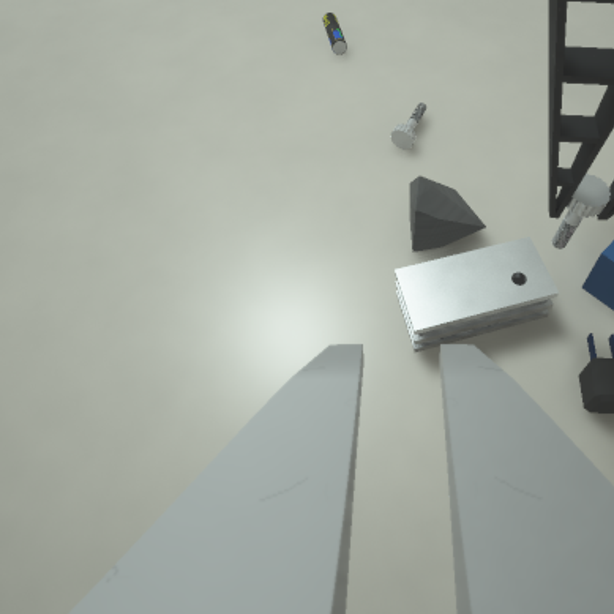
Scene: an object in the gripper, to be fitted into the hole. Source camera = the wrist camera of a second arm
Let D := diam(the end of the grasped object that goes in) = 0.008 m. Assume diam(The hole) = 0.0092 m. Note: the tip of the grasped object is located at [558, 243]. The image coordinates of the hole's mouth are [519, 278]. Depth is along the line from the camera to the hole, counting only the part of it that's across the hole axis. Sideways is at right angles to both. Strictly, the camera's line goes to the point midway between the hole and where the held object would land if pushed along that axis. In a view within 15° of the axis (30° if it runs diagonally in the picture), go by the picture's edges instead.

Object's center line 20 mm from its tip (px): [571, 221]
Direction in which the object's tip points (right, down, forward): [-0.04, 0.48, 0.88]
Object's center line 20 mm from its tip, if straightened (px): [568, 219]
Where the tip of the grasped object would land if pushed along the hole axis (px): [544, 276]

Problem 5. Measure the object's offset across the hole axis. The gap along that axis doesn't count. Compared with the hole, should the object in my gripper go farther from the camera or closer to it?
It should go closer to the camera.

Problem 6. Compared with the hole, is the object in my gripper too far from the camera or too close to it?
It's too far from the camera.

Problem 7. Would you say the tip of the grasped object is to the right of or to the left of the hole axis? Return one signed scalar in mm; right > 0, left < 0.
13

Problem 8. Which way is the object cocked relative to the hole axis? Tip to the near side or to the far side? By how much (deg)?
1 deg to the far side

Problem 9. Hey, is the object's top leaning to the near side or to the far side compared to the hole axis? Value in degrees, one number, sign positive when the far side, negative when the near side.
-1

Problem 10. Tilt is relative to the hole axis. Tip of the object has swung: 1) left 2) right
1
